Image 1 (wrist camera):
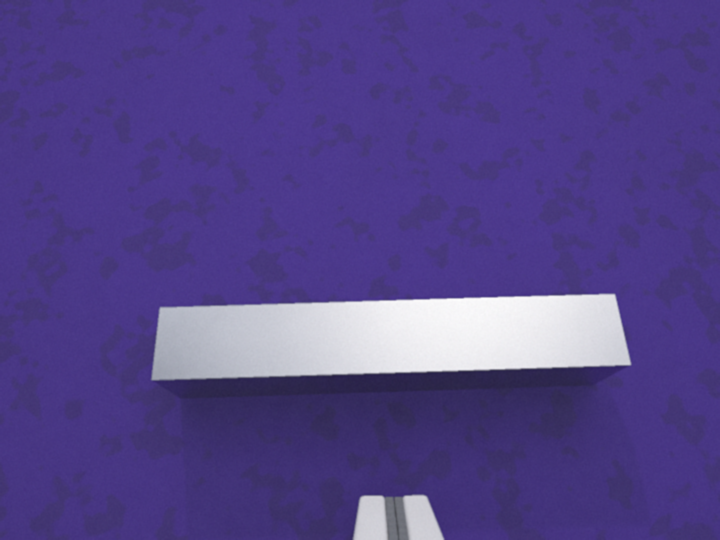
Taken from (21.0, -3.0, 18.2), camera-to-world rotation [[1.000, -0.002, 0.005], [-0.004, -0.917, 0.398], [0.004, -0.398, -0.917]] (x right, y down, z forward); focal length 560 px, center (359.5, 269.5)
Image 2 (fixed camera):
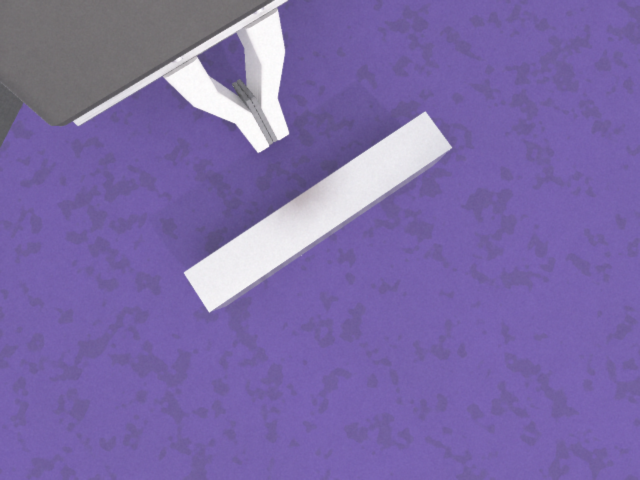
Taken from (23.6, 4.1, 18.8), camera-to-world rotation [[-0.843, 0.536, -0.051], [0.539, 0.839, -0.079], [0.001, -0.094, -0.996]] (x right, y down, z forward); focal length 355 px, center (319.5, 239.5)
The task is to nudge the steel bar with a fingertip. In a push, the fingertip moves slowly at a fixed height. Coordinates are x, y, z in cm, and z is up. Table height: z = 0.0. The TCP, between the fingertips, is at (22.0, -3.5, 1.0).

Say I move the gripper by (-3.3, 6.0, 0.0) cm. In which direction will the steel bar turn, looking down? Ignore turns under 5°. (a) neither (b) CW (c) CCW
b
